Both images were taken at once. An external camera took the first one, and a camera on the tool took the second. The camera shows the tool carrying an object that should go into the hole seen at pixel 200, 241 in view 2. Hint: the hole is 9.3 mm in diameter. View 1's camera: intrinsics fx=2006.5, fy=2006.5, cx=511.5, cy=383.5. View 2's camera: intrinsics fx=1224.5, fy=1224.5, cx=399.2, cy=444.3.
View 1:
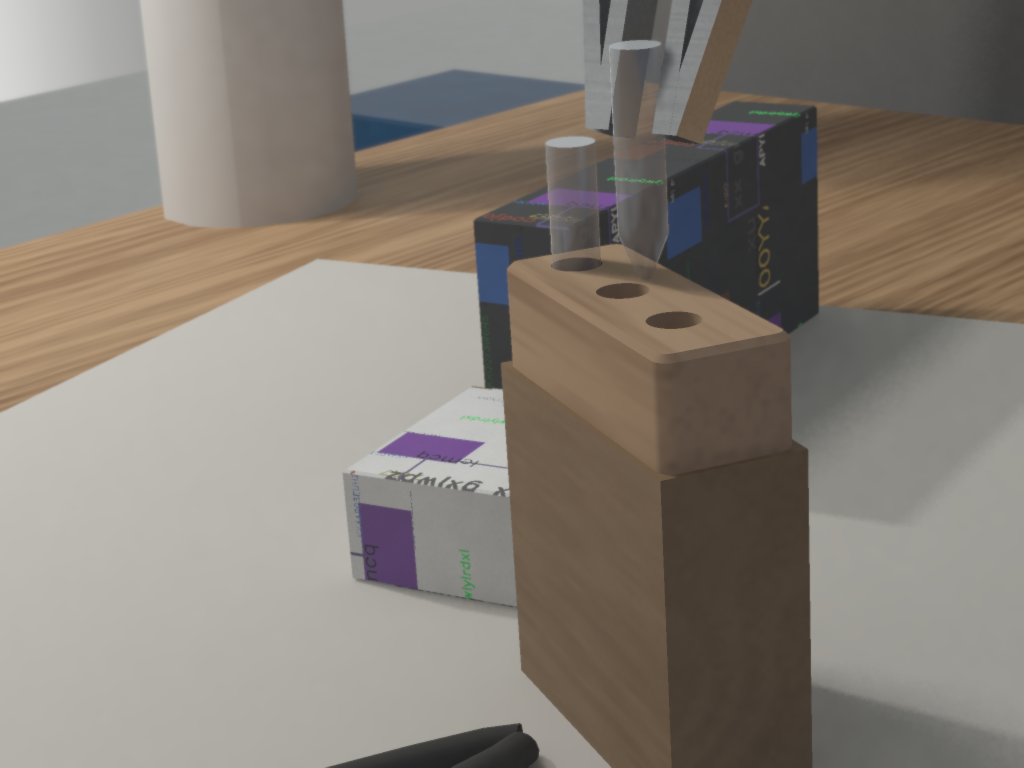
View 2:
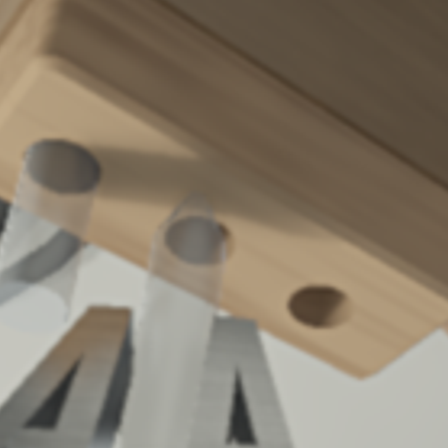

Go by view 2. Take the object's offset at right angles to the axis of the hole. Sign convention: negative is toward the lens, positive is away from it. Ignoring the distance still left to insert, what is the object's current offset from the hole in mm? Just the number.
-8
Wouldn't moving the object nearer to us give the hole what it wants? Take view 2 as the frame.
No
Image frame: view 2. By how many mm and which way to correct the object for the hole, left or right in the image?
1 mm right
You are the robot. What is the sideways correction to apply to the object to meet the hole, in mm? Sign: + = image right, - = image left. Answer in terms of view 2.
+1 mm
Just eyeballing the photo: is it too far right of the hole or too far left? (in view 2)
It's too far left.
